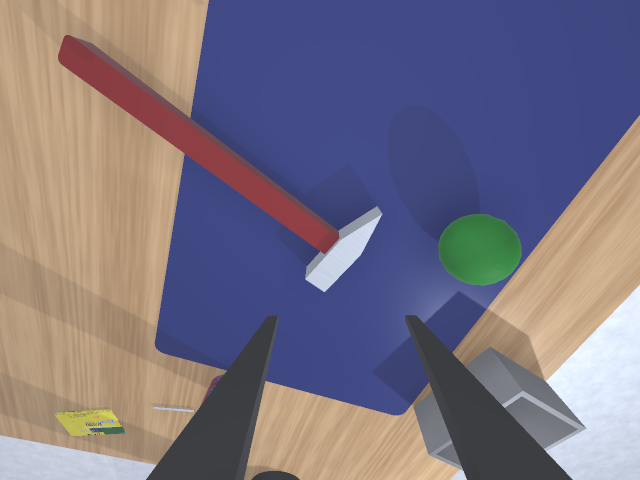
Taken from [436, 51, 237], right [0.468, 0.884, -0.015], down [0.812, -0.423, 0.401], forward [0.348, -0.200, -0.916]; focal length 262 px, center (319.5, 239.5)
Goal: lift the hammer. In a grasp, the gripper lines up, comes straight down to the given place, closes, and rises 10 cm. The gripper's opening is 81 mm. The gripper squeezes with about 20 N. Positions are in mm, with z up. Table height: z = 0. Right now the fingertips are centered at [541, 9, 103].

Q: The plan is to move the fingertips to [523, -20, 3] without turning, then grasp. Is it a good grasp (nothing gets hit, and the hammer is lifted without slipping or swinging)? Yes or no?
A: No

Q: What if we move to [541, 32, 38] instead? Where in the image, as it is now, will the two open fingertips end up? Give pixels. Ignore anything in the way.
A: [313, 256] and [409, 255]

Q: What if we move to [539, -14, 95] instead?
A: [251, 320] and [370, 319]
